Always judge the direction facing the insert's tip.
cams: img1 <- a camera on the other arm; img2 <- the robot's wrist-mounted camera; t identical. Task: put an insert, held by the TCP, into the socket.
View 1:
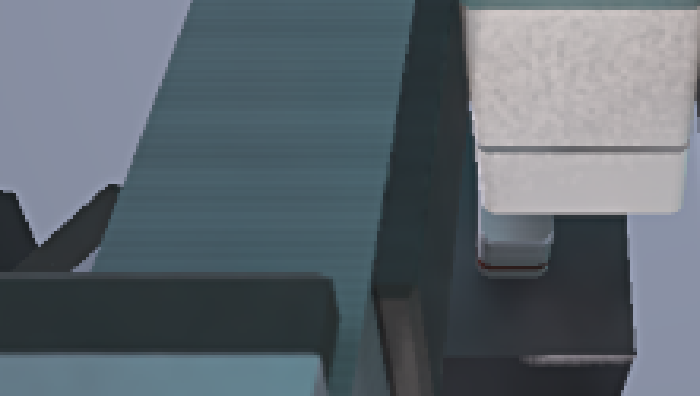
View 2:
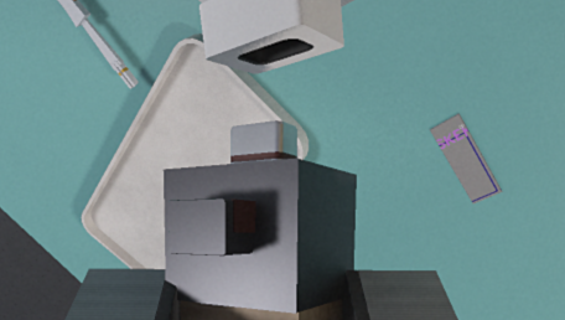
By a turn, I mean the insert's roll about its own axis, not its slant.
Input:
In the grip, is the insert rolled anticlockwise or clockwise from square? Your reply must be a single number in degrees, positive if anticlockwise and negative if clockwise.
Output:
-32

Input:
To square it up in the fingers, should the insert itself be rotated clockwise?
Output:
no
